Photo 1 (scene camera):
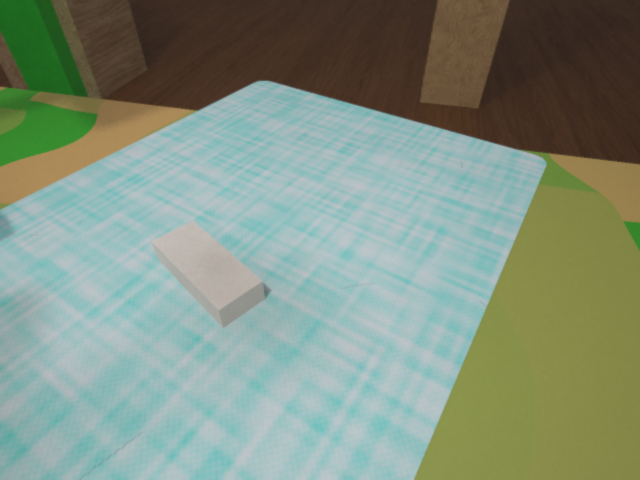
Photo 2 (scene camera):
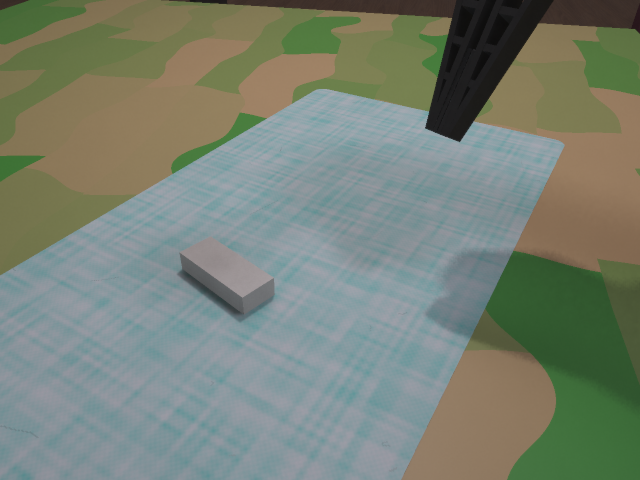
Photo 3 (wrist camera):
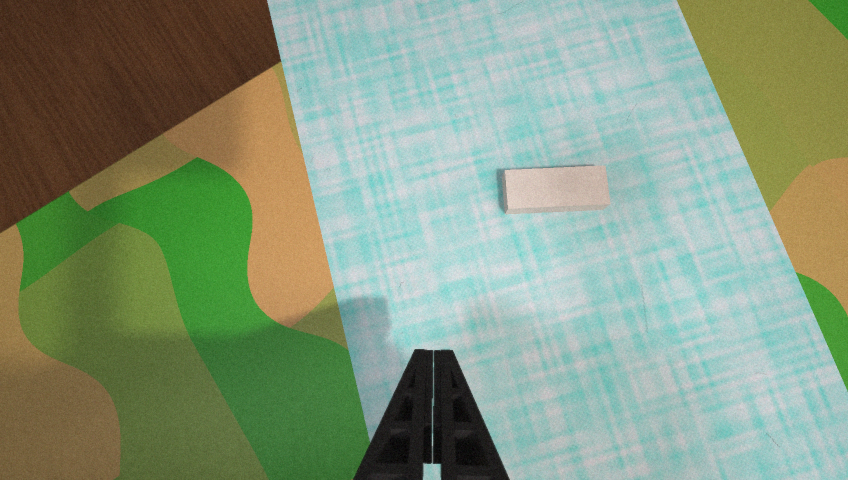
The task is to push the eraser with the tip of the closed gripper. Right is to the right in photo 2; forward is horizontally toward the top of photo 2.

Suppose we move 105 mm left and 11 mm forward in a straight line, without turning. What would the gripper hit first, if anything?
Nothing
